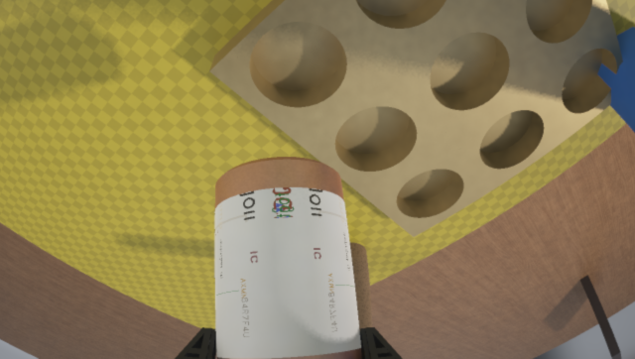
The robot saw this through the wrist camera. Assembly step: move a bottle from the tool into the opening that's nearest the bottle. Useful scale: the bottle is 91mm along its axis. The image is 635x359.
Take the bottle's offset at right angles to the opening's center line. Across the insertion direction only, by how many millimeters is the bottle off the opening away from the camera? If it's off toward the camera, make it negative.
+10.2 mm
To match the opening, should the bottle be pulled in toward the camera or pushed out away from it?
Pulled in
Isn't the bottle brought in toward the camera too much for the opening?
No
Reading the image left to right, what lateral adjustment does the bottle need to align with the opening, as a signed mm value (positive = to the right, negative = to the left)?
+9.9 mm
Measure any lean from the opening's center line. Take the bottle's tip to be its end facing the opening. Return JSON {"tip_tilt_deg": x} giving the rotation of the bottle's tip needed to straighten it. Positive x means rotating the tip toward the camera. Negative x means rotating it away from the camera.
{"tip_tilt_deg": -22}
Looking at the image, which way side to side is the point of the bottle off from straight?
Left
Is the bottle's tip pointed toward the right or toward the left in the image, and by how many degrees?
Toward the left, 3°
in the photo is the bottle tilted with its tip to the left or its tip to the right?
left
